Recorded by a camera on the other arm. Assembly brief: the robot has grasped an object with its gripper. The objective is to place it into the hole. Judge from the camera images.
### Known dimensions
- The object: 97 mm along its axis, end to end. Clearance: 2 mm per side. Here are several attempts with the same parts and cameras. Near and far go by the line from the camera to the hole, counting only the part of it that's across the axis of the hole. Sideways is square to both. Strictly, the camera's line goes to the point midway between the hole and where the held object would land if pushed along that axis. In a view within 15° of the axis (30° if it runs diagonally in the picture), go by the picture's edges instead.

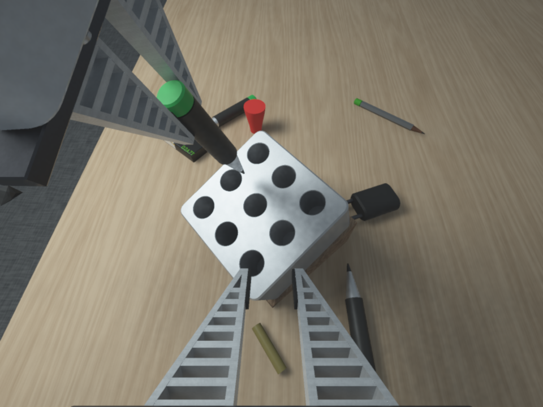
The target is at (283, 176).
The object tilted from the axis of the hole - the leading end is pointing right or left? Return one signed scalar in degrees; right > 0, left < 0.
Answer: 0
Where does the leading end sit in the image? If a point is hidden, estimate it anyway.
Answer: (244, 173)
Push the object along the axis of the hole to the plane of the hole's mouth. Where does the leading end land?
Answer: (249, 178)
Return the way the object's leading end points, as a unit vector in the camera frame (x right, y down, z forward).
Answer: [0.27, 0.29, 0.92]
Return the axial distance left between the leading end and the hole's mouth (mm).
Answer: 12 mm

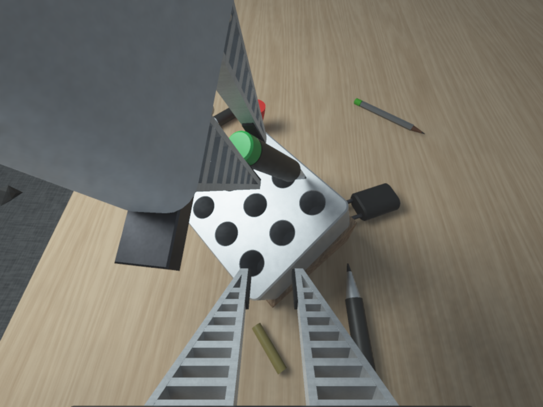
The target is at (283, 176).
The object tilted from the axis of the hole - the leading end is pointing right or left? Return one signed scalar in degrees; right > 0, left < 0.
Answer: 14
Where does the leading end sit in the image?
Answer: (305, 177)
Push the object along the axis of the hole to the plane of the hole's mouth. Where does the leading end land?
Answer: (305, 178)
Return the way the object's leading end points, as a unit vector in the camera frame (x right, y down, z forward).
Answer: [0.43, 0.07, 0.90]
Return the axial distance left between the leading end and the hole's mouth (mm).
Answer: 0 mm

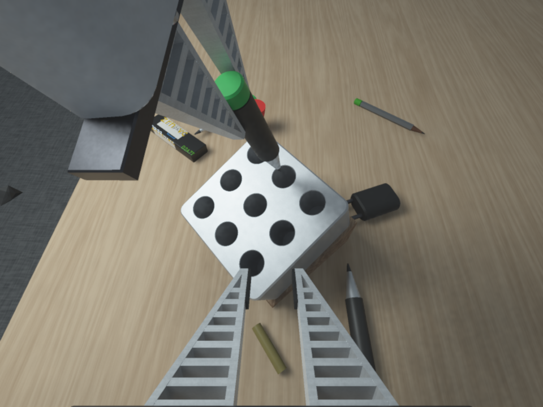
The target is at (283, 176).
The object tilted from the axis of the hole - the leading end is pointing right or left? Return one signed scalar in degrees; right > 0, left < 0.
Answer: 0
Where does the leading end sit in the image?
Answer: (280, 170)
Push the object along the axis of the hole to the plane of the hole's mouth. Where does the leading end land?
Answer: (283, 176)
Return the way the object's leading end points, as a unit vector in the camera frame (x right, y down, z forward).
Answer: [0.27, 0.29, 0.92]
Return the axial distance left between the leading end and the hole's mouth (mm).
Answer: 11 mm
